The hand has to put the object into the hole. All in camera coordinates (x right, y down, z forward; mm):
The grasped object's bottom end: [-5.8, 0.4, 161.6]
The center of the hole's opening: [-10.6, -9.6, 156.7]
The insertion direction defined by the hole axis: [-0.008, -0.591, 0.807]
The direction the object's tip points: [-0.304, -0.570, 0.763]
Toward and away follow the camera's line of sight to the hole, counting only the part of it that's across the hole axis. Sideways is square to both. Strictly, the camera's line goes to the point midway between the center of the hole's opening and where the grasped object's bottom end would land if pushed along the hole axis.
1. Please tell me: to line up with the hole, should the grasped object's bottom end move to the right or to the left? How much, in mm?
5.6 mm left
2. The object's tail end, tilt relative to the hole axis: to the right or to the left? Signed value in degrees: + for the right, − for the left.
+17
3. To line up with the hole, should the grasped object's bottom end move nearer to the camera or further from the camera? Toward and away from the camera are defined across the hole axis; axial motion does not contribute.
Nearer
